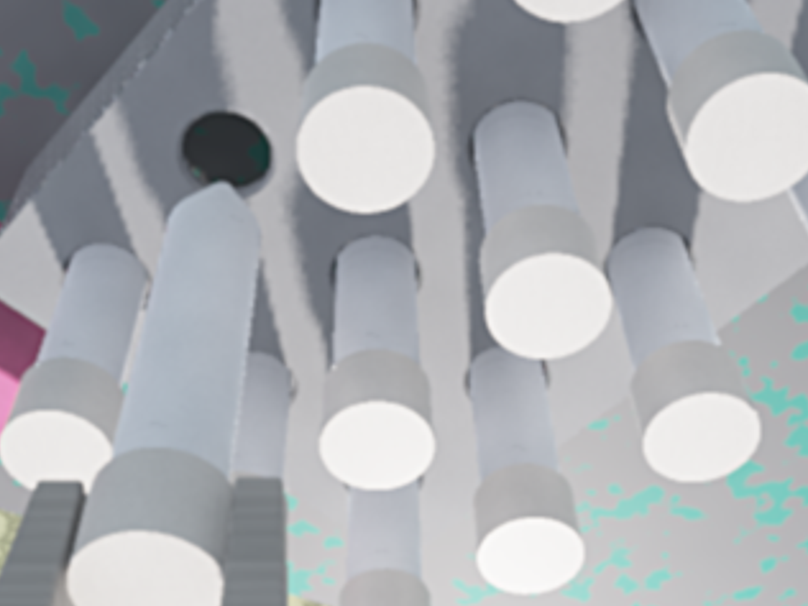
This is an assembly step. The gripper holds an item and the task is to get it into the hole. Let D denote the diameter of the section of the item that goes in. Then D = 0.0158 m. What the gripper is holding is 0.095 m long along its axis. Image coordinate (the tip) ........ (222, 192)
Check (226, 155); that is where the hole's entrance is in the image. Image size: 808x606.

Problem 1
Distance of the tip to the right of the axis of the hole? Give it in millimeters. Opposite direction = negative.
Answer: 0.4
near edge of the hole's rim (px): (234, 114)
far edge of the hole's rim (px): (219, 195)

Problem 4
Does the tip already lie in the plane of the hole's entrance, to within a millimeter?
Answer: no
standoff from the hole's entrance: 15.0 mm
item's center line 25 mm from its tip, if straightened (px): (208, 269)
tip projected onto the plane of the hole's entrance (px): (229, 152)
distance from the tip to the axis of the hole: 0.9 mm
